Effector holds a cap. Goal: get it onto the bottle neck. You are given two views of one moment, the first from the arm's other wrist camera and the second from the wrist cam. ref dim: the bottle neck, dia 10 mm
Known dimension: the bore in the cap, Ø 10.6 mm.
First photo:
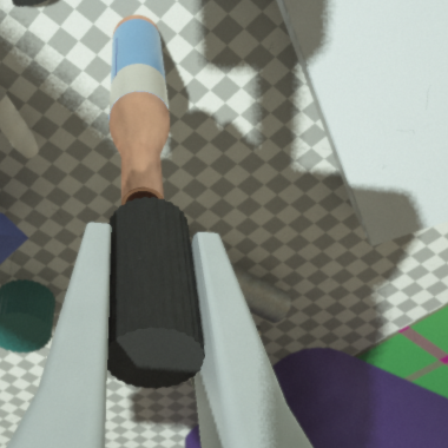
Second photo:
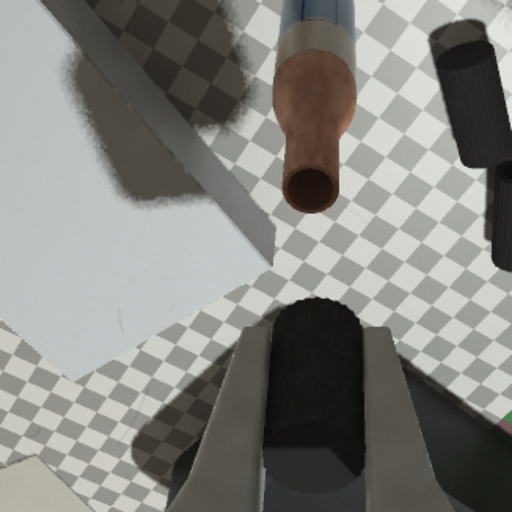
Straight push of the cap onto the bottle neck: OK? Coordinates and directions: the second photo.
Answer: Not yet. Move the cap 2.0 mm to the left and 13.3 mm toward the viewer. Then guide it straight on.
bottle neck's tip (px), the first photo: [142, 204]
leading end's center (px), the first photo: [148, 227]
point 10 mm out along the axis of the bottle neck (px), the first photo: [143, 233]
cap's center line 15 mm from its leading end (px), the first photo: [150, 289]
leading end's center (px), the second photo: [317, 333]
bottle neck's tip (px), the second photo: [310, 189]
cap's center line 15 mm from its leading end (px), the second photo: [315, 394]
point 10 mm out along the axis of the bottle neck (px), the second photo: [309, 220]
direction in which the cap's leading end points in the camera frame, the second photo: [0.00, -0.65, 0.76]
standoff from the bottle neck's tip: 23.2 mm
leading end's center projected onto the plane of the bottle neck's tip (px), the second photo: [319, 253]
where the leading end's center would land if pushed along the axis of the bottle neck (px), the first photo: [144, 156]
